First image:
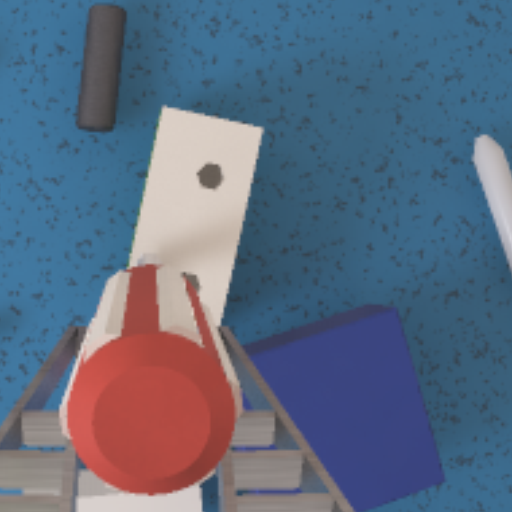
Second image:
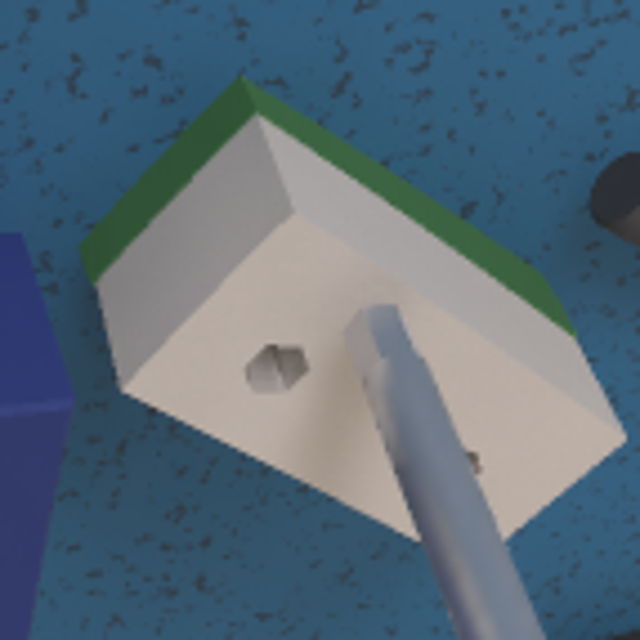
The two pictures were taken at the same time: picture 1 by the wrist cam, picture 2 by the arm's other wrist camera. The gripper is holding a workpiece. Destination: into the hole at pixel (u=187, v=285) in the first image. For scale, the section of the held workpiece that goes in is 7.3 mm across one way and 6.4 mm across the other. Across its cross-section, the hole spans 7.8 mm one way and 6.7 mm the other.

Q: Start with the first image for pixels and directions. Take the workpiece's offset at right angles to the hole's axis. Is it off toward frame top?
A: Yes
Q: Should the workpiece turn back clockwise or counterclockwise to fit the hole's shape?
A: clockwise
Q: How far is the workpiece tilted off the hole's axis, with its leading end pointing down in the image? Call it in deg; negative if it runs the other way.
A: -1
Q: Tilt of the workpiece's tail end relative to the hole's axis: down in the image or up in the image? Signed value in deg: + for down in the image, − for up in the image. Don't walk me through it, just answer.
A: 1
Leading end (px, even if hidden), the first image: [149, 264]
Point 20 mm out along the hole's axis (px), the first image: [190, 295]
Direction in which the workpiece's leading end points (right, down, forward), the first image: [0.00, -0.06, 1.00]
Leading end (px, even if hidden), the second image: [374, 325]
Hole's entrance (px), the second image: [276, 369]
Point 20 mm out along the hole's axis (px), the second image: [316, 485]
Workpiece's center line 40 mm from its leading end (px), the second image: [475, 574]
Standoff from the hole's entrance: 1.8 mm
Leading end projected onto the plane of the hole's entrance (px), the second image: [370, 316]
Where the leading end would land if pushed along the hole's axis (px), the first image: [149, 263]
